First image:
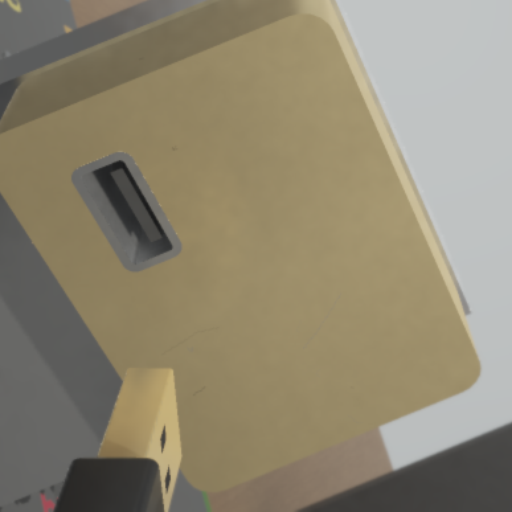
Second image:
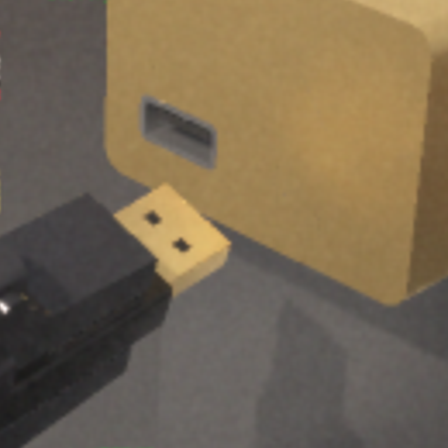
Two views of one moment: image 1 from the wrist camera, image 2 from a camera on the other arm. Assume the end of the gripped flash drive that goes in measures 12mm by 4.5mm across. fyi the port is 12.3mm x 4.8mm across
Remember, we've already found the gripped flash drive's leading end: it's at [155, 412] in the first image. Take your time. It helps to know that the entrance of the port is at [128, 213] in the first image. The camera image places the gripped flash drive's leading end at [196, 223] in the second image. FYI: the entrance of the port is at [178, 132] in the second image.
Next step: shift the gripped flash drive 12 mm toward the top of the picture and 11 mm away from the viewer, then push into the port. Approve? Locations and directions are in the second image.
Not yet. Swing the gripped flash drive's tail end 6.2° toward the top of the picture and 5.8° toward the viewer, pivoting on its tip. Roll it 21.2° anticlockwise, as seen from its tail end. Then make that move, and guide it straight in.
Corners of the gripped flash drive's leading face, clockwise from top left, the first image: [127, 366], [173, 366], [182, 456], [138, 456]
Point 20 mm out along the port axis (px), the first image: [101, 340]
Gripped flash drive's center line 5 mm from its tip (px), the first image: [143, 453]
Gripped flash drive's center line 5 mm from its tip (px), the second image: [167, 241]
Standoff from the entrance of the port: 12 mm
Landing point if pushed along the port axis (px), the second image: [262, 193]
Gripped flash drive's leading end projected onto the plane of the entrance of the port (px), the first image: [165, 330]
